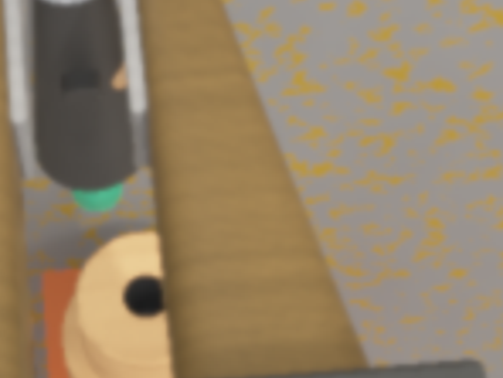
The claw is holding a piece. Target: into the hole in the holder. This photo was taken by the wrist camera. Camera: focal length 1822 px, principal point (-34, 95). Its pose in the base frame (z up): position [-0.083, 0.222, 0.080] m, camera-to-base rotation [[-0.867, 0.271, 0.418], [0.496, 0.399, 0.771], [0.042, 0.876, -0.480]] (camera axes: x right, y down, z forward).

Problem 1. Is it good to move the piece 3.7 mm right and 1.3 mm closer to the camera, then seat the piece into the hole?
Yes. It's already straight, so go ahead.

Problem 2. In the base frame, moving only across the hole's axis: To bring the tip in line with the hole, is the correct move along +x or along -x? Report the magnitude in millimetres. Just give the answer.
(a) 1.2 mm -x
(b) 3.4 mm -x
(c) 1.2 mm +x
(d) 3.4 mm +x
b

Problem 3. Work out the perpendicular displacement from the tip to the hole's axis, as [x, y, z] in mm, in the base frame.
[-3.4, 1.5, 1.3]

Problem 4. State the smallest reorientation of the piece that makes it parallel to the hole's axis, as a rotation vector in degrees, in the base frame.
[-1, 1, 0]
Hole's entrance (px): (146, 296)
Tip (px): (97, 190)
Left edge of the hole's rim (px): (123, 298)
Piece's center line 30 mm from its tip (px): (75, 17)
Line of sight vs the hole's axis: 22°
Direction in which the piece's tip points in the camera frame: [0.12, 0.50, 0.86]
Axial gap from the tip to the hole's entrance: 23.4 mm
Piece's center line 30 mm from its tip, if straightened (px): (76, 25)
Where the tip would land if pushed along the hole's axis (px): (109, 287)
